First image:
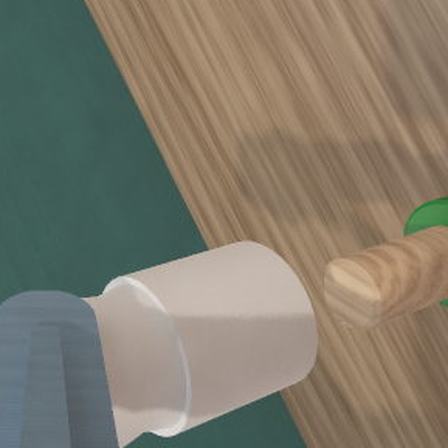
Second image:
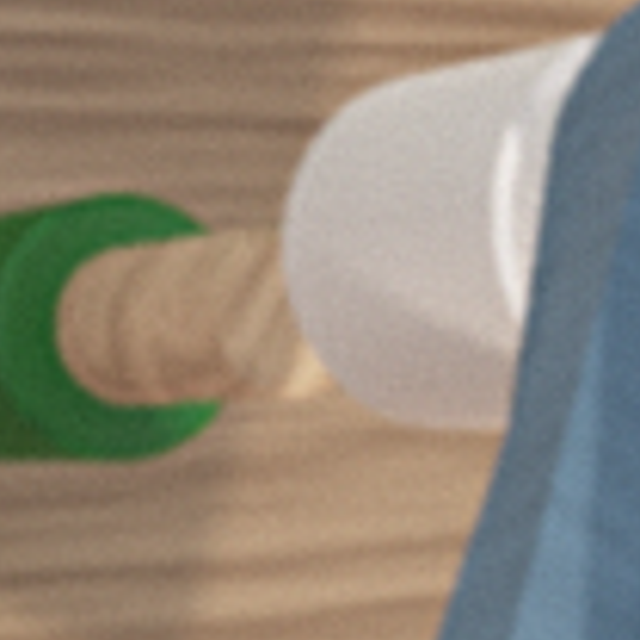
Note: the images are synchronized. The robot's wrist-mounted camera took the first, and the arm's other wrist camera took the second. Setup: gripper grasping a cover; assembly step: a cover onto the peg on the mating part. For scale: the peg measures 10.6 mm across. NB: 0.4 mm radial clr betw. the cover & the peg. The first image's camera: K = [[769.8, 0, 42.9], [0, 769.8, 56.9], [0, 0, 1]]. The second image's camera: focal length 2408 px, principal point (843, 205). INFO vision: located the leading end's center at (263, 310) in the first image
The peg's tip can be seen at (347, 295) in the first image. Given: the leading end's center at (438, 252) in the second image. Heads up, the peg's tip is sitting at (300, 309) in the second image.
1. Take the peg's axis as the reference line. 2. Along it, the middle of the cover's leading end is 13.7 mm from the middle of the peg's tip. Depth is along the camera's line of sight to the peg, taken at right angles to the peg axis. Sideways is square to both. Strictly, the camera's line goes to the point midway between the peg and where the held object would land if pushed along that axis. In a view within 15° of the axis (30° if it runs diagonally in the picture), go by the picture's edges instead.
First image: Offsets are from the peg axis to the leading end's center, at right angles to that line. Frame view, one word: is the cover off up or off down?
up
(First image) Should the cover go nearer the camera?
Yes
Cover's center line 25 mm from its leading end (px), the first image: (117, 363)
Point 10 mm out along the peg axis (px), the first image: (298, 313)
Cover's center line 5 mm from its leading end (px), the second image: (485, 246)
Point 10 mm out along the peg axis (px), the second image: (383, 300)
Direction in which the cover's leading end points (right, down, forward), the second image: [-0.65, 0.08, 0.75]
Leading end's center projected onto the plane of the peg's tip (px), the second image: (320, 266)
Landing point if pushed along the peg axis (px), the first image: (331, 286)
